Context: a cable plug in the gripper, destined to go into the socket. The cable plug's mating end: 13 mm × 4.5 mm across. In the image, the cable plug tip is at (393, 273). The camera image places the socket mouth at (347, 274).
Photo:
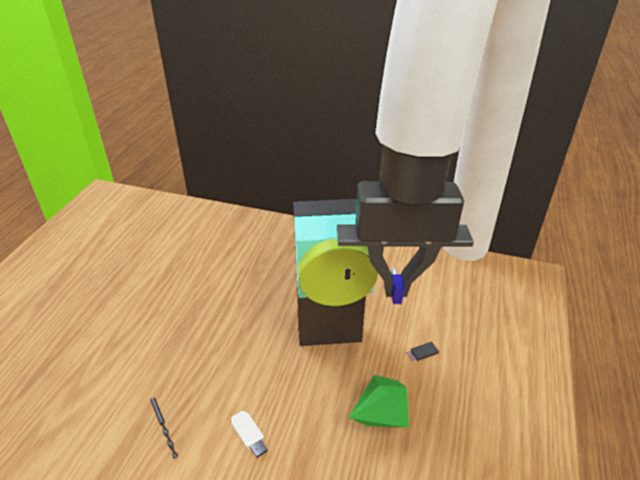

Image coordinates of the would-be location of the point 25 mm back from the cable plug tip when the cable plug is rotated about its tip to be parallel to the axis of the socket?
(399, 294)

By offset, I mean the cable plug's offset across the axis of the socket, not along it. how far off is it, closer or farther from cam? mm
farther, 10.9 mm

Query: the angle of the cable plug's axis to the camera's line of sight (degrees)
42°

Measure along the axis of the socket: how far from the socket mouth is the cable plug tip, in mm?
0.5 mm

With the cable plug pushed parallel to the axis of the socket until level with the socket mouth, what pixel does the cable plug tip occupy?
(393, 273)

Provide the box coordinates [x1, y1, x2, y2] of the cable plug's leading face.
[390, 267, 396, 279]

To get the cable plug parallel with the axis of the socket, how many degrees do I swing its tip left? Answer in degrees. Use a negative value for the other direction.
3

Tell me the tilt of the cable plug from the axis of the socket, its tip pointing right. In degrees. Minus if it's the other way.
3

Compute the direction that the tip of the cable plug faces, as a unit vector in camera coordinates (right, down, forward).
[-0.03, -0.60, 0.80]

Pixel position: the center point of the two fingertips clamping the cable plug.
(395, 291)

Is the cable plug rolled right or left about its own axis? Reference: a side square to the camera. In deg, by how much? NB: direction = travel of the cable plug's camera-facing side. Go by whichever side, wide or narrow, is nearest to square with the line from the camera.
Right, 15°
